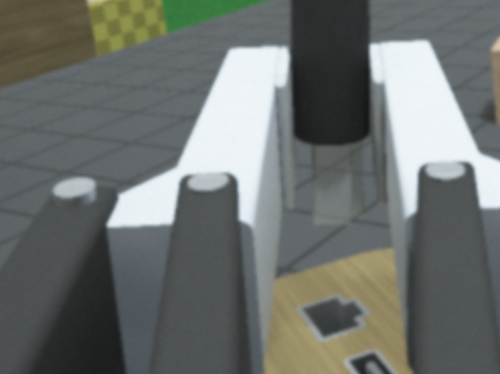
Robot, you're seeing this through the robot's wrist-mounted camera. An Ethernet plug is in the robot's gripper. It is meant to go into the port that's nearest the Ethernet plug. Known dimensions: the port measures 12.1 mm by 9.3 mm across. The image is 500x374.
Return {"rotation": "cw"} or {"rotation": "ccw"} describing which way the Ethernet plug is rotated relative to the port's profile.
{"rotation": "cw"}
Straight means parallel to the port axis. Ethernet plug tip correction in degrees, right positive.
6
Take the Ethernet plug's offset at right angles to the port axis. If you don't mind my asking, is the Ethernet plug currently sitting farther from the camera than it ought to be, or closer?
closer
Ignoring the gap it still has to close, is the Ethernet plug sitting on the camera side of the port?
Yes
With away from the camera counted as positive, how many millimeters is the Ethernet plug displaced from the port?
-2.2 mm
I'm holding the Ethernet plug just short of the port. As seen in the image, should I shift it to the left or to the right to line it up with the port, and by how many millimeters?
To the left, 2.8 mm
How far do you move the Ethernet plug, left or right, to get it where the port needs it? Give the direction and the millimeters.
2.8 mm left
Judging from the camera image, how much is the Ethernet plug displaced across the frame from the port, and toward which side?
2.8 mm toward the right
